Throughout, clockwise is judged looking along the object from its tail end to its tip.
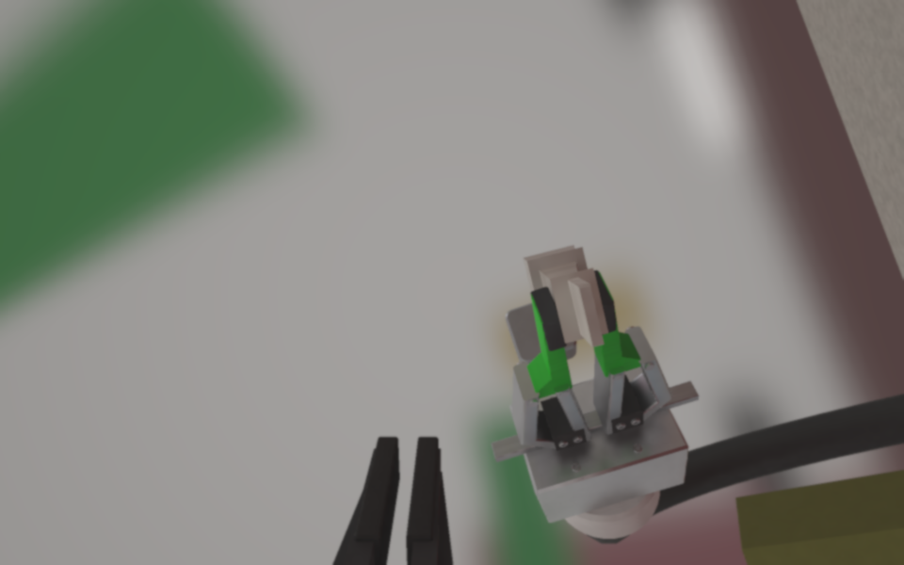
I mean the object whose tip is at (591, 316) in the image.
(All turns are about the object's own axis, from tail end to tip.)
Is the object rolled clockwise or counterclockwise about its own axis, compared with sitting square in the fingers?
counterclockwise
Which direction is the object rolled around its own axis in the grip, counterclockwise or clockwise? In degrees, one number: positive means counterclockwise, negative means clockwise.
4.3
